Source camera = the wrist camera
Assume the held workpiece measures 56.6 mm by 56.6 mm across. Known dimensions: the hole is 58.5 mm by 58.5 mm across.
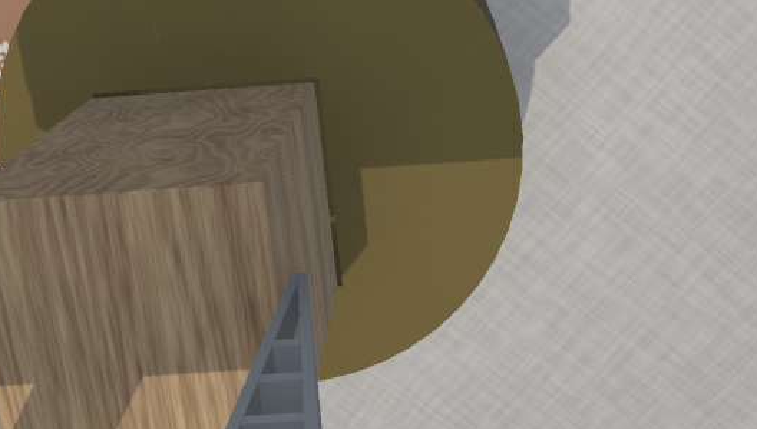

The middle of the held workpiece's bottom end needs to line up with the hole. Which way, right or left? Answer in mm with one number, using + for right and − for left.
0
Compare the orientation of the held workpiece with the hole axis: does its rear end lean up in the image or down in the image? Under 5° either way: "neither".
neither
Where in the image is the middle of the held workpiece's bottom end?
x=218, y=194
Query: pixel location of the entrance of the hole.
x=220, y=192
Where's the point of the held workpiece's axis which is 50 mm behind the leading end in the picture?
x=161, y=285
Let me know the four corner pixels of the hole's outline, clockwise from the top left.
x=91, y=93, x=319, y=77, x=342, y=285, x=129, y=300
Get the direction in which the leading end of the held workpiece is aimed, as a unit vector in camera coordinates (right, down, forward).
[0.00, -0.26, 0.96]
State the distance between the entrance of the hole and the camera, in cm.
24.3 cm
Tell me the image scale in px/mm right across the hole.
3.8
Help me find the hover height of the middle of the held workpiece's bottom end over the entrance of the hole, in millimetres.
3 mm
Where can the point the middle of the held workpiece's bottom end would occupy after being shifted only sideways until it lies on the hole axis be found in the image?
x=218, y=196
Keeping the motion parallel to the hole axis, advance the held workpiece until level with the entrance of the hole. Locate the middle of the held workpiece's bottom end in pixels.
x=220, y=190
